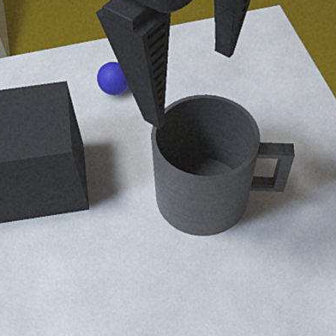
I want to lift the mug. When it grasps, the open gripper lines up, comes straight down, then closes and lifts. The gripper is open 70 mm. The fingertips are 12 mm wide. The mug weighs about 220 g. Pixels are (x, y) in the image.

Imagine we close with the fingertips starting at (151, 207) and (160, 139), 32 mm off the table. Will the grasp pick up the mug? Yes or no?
No
